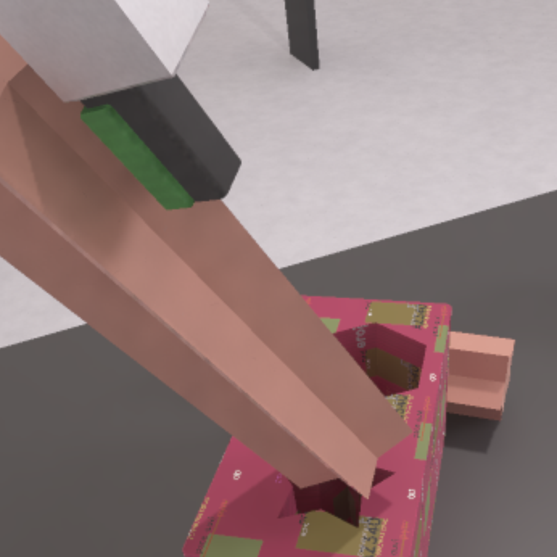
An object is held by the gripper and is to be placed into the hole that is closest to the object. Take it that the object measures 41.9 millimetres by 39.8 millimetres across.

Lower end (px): (350, 444)
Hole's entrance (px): (329, 481)
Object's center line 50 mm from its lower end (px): (269, 364)
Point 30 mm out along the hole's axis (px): (321, 415)
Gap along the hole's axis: 14 mm
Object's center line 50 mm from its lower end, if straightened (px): (340, 316)
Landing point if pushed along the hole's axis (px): (352, 472)
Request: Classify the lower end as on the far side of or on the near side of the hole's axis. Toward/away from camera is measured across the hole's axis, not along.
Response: Far side
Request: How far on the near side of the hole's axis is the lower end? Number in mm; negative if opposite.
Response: -3
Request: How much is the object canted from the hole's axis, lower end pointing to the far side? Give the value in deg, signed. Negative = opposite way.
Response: 14
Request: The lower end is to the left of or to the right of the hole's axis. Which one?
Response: Right
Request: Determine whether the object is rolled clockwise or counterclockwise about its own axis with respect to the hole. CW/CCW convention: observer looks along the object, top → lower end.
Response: Clockwise
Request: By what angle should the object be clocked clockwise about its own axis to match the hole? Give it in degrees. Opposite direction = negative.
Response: -13
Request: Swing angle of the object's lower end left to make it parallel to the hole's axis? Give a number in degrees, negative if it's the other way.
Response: 24
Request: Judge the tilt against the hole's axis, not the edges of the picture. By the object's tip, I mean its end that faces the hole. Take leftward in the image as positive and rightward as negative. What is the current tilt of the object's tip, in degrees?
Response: -24°
